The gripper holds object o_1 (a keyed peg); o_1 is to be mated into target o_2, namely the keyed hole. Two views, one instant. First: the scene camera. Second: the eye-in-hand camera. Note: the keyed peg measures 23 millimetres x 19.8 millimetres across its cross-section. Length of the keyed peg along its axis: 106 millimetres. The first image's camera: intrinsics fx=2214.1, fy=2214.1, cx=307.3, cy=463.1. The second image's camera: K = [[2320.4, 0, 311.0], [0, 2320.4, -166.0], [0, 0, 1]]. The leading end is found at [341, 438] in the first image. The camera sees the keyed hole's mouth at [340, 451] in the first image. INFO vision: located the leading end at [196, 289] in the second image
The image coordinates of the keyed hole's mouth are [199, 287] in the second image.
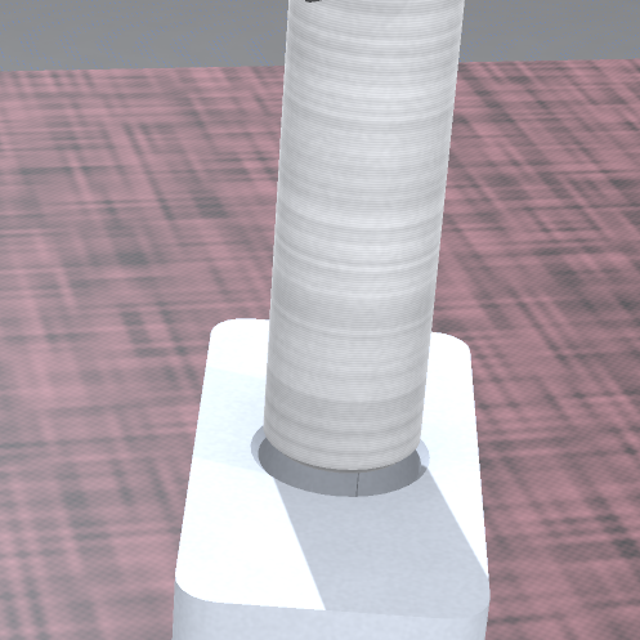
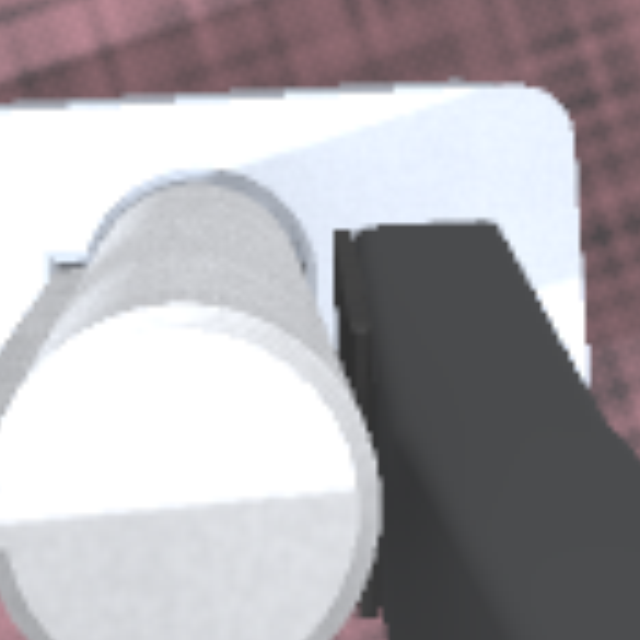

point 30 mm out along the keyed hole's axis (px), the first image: [359, 232]
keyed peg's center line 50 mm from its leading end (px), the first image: [371, 58]
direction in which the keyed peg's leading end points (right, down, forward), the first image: [-0.06, 0.87, 0.49]
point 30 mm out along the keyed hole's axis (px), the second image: [197, 323]
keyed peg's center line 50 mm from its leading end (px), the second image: [191, 359]
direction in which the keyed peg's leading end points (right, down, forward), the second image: [-0.04, 0.09, 0.99]
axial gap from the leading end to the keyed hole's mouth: 2 mm
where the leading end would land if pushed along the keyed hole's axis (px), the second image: [196, 287]
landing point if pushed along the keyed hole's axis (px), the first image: [340, 449]

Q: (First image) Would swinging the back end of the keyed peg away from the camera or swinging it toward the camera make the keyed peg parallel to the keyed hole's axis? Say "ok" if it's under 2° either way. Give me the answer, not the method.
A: ok

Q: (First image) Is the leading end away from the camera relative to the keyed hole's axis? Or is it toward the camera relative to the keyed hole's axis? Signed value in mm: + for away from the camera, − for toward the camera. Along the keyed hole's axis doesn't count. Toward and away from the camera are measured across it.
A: 0

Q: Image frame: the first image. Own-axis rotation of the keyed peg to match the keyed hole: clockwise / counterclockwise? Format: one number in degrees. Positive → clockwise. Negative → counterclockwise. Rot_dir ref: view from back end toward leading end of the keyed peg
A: 0.0
